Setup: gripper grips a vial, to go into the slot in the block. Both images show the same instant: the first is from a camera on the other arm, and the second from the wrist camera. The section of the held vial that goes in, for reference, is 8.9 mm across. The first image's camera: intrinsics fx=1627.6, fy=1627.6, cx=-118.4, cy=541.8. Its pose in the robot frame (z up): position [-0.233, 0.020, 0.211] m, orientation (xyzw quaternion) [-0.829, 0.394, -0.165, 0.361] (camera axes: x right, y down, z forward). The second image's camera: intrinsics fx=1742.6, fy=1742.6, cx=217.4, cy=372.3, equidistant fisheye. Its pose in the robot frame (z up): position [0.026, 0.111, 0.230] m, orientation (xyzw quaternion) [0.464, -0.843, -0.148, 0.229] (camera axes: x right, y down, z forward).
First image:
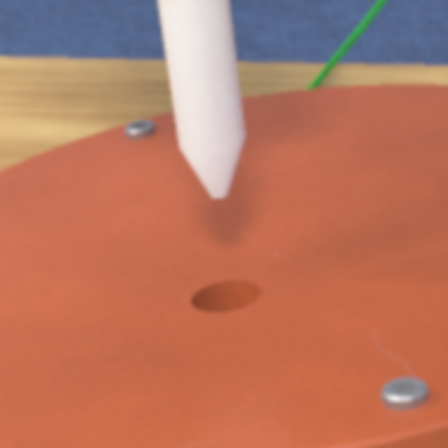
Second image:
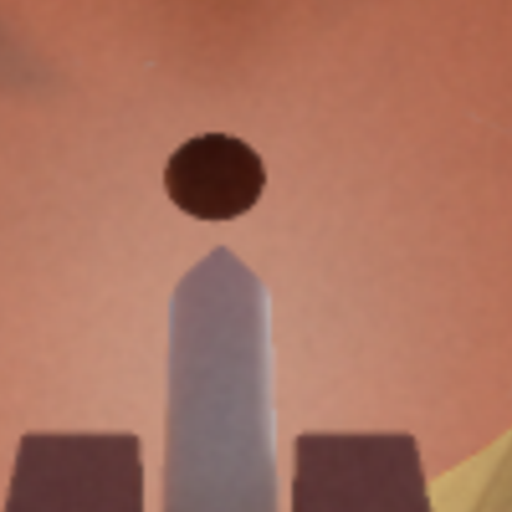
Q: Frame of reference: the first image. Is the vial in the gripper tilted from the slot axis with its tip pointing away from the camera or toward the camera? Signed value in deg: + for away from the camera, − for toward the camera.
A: 0.0

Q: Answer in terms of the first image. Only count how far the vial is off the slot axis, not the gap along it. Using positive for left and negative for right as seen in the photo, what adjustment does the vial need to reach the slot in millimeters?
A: +0.9 mm

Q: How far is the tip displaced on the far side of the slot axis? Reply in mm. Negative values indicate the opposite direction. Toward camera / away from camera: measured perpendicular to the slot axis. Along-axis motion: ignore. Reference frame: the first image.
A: -0.1
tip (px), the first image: (219, 195)
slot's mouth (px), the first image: (226, 296)
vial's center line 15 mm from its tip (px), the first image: (205, 91)
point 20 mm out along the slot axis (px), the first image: (209, 166)
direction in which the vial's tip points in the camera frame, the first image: [0.23, 0.82, 0.53]
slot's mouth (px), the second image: (214, 178)
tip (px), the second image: (220, 256)
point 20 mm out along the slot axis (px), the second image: (214, 289)
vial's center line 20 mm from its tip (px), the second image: (220, 388)
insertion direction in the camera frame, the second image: [0.00, -0.59, 0.81]
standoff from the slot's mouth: 15.7 mm
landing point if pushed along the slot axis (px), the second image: (220, 171)
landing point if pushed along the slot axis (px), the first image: (232, 295)
